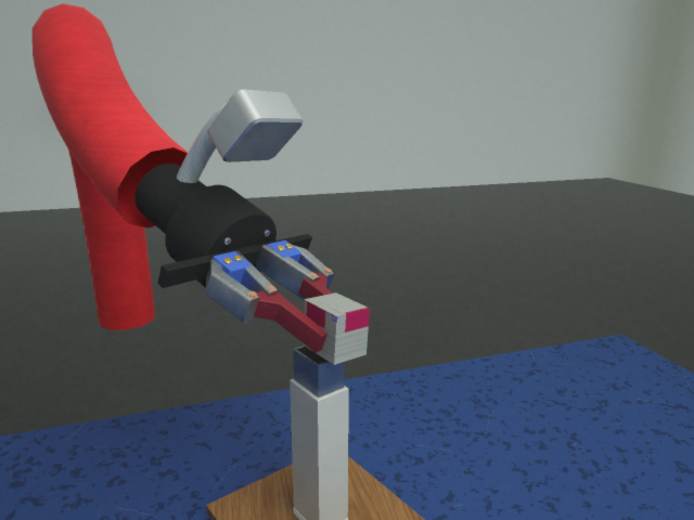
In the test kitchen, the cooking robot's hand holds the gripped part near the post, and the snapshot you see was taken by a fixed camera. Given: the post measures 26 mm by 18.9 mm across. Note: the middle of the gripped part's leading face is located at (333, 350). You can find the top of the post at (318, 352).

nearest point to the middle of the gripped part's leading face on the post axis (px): (318, 348)
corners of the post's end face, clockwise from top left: (293, 348), (318, 340), (344, 356), (318, 365)
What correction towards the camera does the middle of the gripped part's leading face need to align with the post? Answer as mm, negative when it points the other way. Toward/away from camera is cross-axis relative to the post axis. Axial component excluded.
-2
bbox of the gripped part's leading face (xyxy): [302, 336, 366, 365]
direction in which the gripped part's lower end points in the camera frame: [-0.06, 0.96, 0.27]
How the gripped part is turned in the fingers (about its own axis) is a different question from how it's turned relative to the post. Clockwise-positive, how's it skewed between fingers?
+14°
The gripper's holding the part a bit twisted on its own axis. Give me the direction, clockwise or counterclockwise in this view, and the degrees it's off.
Clockwise, 14°
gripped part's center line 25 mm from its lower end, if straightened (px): (333, 310)
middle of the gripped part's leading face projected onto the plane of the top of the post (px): (333, 353)
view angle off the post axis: 63 deg
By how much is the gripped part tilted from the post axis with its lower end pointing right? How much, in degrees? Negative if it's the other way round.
-3
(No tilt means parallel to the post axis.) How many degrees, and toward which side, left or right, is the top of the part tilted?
3 degrees, right
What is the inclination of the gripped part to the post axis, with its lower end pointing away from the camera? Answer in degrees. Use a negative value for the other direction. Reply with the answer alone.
-2
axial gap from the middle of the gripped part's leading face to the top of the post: 2 mm
